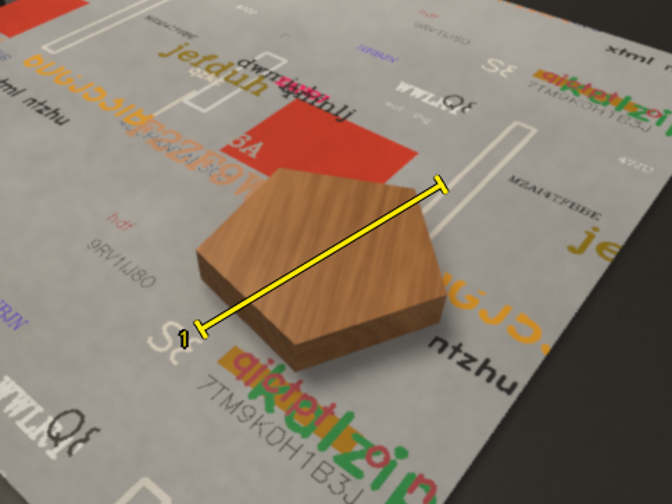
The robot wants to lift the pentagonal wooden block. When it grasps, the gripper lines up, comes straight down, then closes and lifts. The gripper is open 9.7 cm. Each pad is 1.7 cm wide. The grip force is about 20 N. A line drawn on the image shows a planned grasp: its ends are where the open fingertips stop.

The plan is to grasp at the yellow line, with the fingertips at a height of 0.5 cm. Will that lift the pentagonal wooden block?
Yes.
